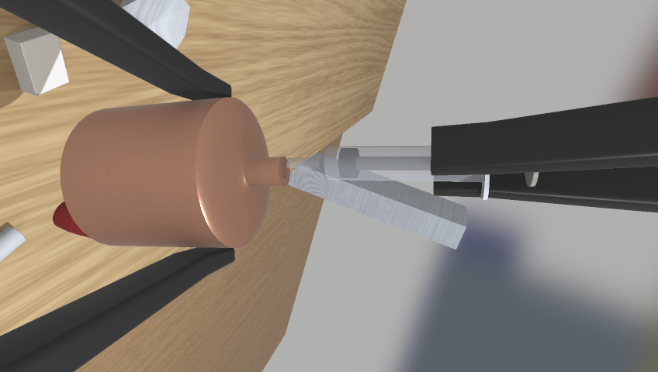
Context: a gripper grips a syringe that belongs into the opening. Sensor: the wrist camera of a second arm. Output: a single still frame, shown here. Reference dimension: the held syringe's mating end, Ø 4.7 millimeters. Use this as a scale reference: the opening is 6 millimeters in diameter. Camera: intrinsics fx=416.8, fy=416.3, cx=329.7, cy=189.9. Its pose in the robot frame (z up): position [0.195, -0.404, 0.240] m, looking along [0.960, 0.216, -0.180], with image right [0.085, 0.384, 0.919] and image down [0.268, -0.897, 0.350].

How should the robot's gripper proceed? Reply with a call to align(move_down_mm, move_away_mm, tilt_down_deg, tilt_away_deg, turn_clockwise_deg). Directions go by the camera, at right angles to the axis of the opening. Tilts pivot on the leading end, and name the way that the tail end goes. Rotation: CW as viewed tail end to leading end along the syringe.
align(3.3, -1.5, -3, -2, 0)
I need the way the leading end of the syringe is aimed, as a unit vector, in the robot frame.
[0.15, -0.30, -0.94]
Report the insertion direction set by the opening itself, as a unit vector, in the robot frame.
[0.19, -0.33, -0.93]
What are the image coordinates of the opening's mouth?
x=284, y=171
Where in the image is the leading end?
x=287, y=162
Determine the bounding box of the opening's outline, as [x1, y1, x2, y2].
[281, 163, 287, 178]
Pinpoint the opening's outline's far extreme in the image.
x=287, y=171
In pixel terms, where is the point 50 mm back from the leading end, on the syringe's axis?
x=416, y=163
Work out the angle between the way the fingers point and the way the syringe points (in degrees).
2.7 degrees
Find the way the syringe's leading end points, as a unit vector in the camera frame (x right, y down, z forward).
[-0.97, -0.02, 0.24]
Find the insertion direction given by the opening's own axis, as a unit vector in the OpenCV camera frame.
[-0.96, 0.02, 0.28]
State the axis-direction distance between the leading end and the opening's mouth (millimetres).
1.0 mm
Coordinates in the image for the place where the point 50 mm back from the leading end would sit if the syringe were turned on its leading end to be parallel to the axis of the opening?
x=416, y=157
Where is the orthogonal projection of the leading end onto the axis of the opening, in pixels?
x=286, y=171
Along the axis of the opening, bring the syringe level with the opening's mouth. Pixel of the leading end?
x=285, y=163
